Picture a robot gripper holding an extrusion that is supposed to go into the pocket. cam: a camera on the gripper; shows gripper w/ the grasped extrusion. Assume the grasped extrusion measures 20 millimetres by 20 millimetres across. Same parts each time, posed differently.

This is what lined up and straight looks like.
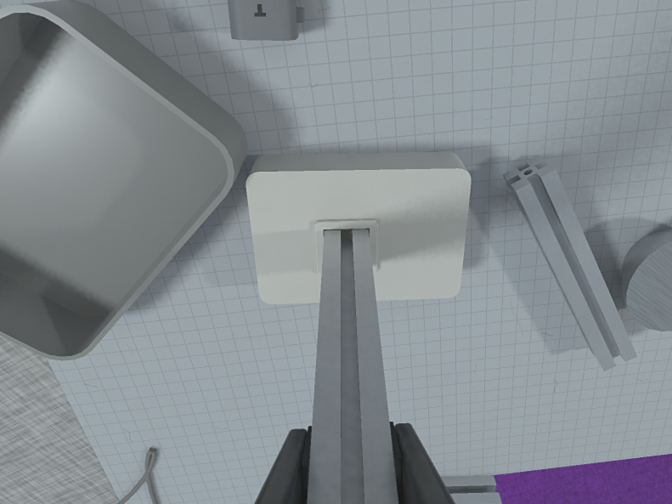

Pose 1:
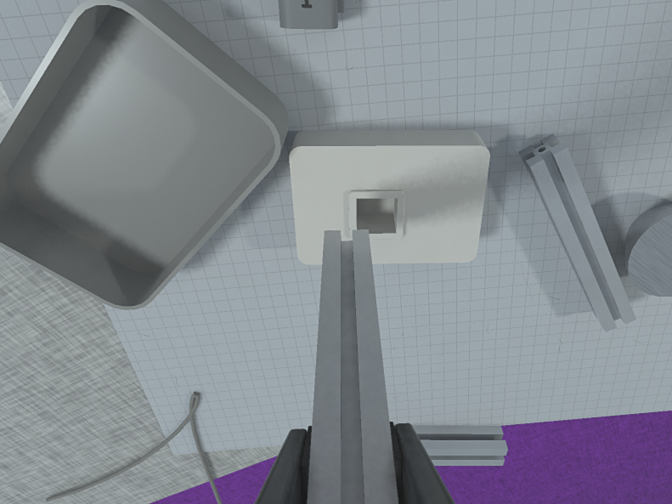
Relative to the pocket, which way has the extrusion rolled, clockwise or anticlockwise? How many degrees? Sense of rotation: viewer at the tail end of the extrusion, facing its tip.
0°

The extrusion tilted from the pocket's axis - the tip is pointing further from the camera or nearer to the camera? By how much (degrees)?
Further, 3°

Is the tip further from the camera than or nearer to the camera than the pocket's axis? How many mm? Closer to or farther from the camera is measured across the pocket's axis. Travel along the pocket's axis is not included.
Nearer, 0.4 mm

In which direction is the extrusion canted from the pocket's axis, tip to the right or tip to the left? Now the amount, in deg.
Left, 2°
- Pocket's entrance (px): [376, 216]
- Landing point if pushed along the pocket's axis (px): [347, 216]
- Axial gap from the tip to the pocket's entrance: 30.4 mm

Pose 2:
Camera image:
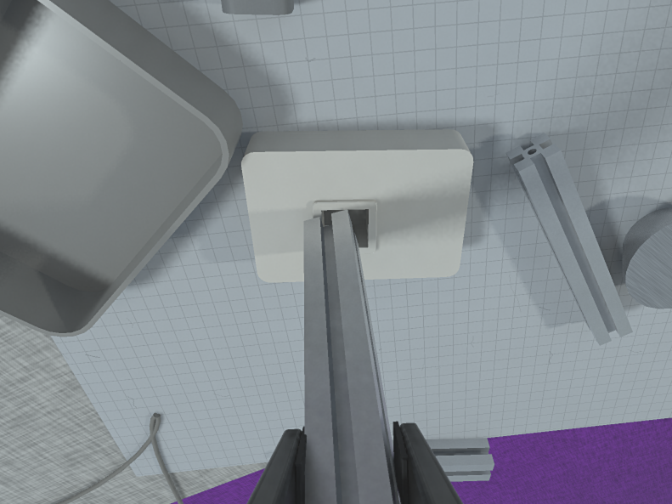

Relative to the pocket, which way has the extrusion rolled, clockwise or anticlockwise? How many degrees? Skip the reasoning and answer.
Anticlockwise, 14°

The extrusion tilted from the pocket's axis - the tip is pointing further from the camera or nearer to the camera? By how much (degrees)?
Further, 1°

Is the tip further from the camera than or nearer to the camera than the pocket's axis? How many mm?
Further, 0.7 mm

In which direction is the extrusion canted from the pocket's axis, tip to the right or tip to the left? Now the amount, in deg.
Left, 4°
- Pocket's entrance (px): [345, 229]
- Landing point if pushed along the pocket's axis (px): [331, 230]
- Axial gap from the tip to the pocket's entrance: 2.0 mm

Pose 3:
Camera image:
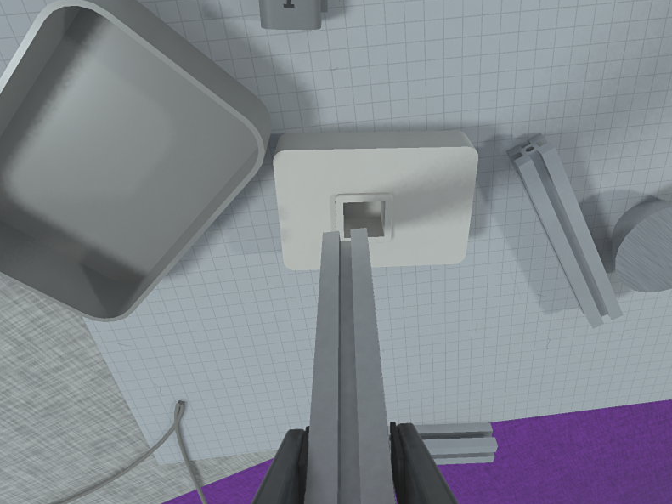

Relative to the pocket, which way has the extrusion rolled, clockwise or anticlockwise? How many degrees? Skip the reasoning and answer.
Anticlockwise, 6°

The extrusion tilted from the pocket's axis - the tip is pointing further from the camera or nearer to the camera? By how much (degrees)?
Further, 4°

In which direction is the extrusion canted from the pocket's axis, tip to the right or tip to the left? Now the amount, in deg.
Right, 1°
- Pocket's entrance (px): [364, 220]
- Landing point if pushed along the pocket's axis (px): [345, 221]
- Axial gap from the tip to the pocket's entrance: 24.8 mm
